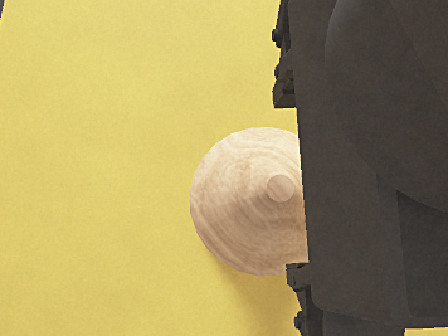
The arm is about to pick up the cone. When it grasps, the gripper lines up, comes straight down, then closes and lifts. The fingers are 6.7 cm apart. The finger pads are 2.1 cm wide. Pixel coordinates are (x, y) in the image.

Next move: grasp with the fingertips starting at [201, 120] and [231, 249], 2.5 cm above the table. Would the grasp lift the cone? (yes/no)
no
